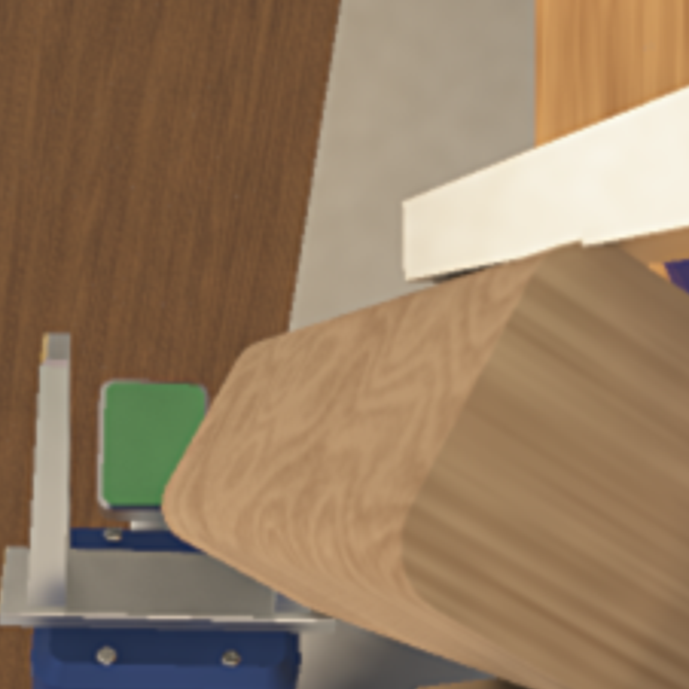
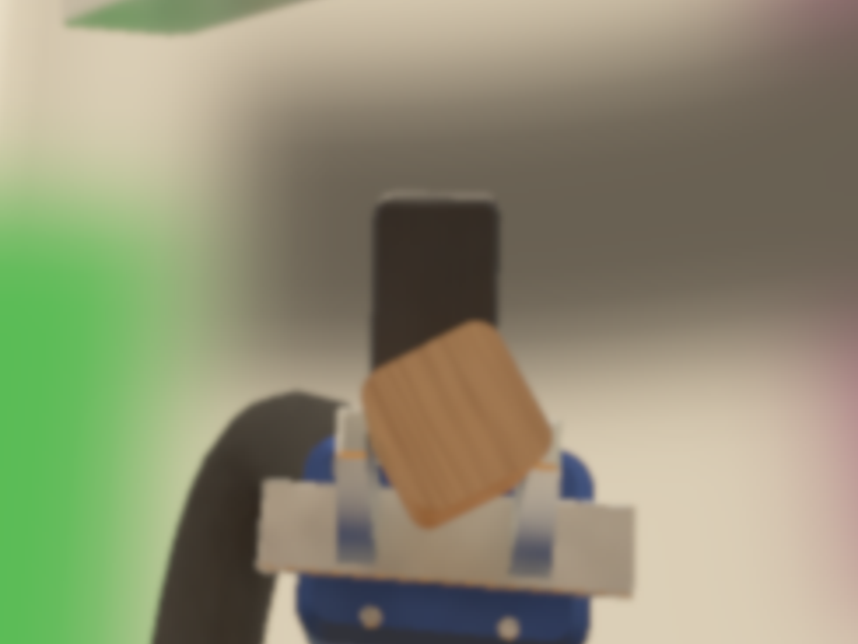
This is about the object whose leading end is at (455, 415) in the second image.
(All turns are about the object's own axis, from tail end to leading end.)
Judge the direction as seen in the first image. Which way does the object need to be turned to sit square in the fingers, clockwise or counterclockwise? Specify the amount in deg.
counterclockwise, 31 deg
